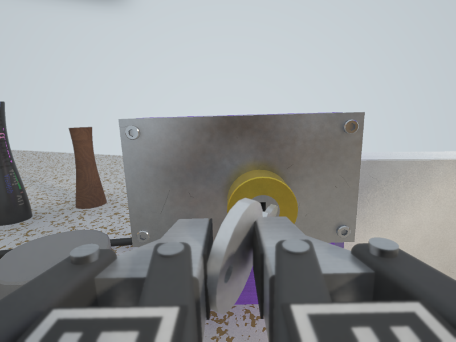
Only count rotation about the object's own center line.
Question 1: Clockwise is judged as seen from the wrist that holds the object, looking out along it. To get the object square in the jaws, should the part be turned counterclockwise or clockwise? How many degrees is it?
Counterclockwise, 8°
